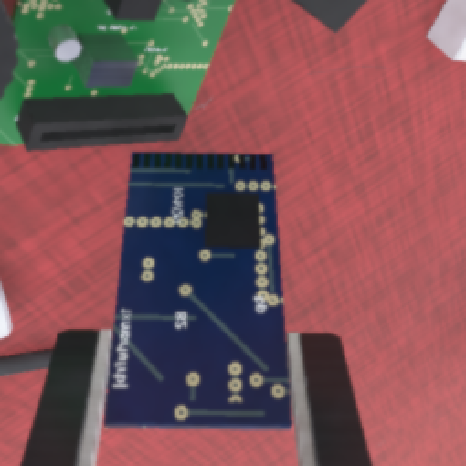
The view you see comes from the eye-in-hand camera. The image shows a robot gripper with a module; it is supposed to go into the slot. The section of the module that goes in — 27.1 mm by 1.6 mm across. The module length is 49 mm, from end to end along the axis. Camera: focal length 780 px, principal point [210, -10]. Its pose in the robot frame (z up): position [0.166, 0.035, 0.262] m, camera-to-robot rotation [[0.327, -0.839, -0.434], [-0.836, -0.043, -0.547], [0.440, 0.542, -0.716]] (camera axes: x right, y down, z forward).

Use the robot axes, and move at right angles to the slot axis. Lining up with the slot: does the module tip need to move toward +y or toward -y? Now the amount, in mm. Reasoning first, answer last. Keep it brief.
Move to the right ≈ -12.8 mm, along [0.63, -0.78, 0.00]
Move away from the viewer ≈ -9.8 mm, along [-0.78, -0.63, 0.00]
y: -12.8 × -0.78 + -9.8 × -0.63 = 16.2 mm
Answer: 16.2 mm +y

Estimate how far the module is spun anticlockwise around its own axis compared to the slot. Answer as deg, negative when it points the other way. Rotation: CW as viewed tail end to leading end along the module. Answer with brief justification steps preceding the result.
Across its leading end, its midline runs from [131, 153] to [272, 155]
Matched to the slot, that would run from [135, 137] to [266, 171]
So it's rolled about 21° anticlockwise
Answer: 21

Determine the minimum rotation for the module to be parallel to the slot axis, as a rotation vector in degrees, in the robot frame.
[24, 12, 0]

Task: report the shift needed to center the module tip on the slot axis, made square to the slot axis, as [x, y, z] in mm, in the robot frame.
[-0.4, 16.1, 0.0]

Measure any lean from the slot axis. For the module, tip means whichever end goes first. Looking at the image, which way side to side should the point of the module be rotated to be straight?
Left

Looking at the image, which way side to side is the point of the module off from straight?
Right

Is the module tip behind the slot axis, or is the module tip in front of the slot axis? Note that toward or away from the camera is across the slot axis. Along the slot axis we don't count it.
Behind

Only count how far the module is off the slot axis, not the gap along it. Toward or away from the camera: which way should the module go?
Toward the camera

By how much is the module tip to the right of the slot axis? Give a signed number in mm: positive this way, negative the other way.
12.8
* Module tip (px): [202, 154]
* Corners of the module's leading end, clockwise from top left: [131, 150], [273, 152], [272, 158], [131, 155]
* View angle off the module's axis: 52°
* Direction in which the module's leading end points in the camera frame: [0.01, -0.64, 0.77]
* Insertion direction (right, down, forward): [-0.44, -0.54, 0.72]
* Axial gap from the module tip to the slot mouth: 8.0 mm
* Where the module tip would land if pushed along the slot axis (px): [184, 126]
